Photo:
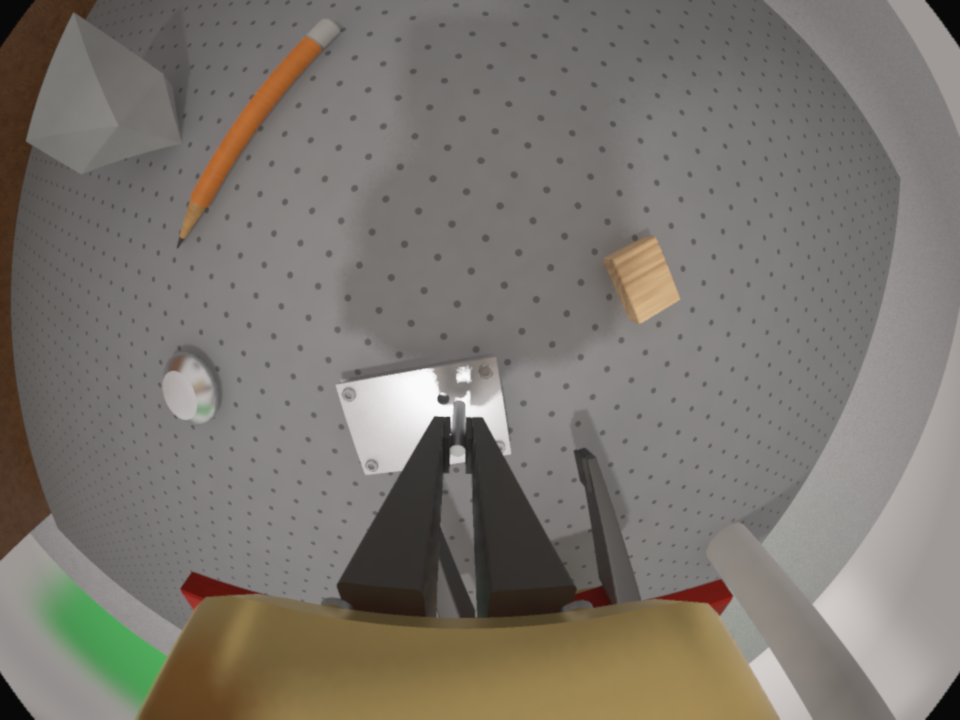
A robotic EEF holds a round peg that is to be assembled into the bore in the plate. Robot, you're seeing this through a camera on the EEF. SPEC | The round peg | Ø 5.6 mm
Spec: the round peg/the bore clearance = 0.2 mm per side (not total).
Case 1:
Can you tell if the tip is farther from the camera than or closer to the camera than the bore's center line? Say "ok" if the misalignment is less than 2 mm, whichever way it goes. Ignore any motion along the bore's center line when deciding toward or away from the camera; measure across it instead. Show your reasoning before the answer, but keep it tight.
Tip at x=459, y=405, bore at x=443, y=399
Gap along the axis ≈ 8.1 mm
Pushed straight in, it lands at x=459, y=398
Its miss has a component of 2.2 px closer to the camera
Scale that way ≈ 2.07 px/mm
Offset = 2.2 / 2.07 = 1.1 mm
Final answer: ok

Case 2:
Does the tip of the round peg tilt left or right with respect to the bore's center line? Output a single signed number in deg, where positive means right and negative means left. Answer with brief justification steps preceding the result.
Tip at x=459, y=405
20 mm back along its center line: x=458, y=435
If it were straight, that would be at x=459, y=426
The difference has a component of 0.3 px left
At about 2.66 px/mm, that's 0.3 / 2.66 = 0.1 mm
Its rear end leans asin(0.1 / 20) = 0° that way
Final answer: 0

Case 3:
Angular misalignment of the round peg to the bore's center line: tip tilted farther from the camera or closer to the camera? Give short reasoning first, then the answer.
Tip at x=459, y=405
20 mm back along its center line: x=458, y=435
If it were straight, that would be at x=459, y=426
The difference has a component of 9.3 px farther from the camera
At about 2.35 px/mm, that's 9.3 / 2.35 = 4.0 mm
Its rear end leans asin(4.0 / 20) = 12° that way, so its tip points closer to the camera
Final answer: Closer
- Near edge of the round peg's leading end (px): x=460, y=399
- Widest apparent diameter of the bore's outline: 13 px
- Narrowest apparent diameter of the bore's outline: 12 px
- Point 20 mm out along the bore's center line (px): x=440, y=418
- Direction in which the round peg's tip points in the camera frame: [-0.02, -0.46, 0.89]
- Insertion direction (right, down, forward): [-0.05, -0.27, 0.96]
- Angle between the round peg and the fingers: 11°
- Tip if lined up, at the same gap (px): x=442, y=406
